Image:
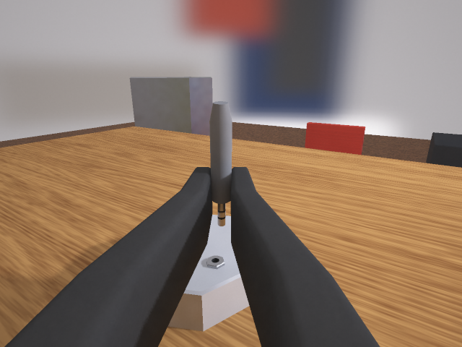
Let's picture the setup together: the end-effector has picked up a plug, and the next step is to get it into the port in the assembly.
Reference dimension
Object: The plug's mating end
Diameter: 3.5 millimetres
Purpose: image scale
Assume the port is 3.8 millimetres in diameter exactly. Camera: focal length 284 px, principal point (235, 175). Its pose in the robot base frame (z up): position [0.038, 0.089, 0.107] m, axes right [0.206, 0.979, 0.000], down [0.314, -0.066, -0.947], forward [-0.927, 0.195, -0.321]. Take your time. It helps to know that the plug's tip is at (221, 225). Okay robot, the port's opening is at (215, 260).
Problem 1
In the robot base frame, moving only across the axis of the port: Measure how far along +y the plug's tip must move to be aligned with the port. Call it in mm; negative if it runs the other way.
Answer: -2.8

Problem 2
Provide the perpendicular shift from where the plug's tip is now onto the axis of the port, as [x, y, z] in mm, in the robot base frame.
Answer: [-3.9, -2.8, 0.0]

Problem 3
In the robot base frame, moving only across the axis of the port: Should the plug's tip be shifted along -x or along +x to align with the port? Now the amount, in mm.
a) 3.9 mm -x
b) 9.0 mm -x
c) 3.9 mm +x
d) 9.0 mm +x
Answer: a

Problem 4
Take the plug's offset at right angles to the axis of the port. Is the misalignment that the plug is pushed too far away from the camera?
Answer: No

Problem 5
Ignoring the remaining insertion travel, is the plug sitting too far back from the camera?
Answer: No.

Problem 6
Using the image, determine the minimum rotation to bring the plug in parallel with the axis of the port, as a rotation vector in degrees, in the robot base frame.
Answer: [-1, -7, 0]

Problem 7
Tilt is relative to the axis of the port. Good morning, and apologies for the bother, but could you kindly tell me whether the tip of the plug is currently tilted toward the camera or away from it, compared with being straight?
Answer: Away

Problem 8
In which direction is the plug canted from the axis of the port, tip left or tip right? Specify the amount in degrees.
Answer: 0 deg
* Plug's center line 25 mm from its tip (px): (221, 176)
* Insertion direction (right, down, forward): [0.00, 0.95, 0.32]
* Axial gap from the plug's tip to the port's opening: 21.4 mm
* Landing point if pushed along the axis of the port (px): (222, 264)
